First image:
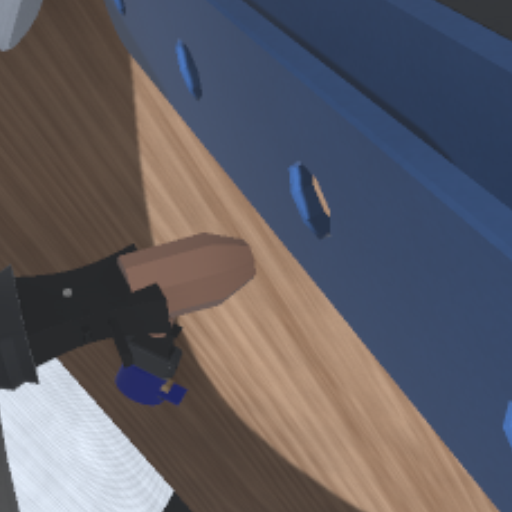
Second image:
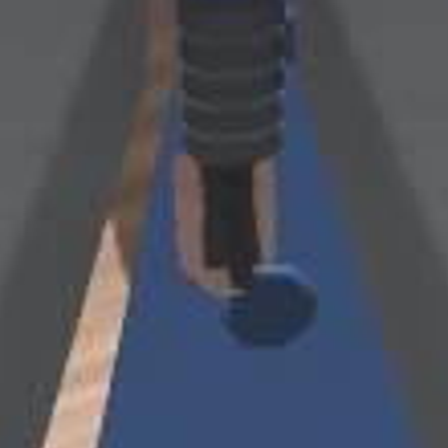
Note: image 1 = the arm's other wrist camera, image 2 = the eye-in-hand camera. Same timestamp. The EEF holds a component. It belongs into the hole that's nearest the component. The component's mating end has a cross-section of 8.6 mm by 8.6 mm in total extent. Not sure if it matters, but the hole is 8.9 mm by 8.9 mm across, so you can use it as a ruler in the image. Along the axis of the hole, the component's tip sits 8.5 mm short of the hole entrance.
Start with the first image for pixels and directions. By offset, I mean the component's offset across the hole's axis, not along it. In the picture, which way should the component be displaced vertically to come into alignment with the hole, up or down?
Up

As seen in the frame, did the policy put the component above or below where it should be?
Below
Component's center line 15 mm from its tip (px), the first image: (123, 292)

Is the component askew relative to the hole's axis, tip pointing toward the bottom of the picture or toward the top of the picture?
Down

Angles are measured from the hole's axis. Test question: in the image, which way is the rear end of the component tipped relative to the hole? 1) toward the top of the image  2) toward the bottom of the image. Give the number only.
1
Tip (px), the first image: (248, 259)
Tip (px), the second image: (225, 276)
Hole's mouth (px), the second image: (268, 305)
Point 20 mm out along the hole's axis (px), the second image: (239, 177)
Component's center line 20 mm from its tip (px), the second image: (222, 128)
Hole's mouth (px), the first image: (309, 201)

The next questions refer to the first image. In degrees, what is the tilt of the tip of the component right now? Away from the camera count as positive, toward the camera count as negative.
+3.3°

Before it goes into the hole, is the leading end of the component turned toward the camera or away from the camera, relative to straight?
away
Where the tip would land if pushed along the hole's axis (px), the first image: (320, 229)
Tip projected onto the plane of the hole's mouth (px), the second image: (238, 326)
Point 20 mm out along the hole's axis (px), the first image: (144, 269)
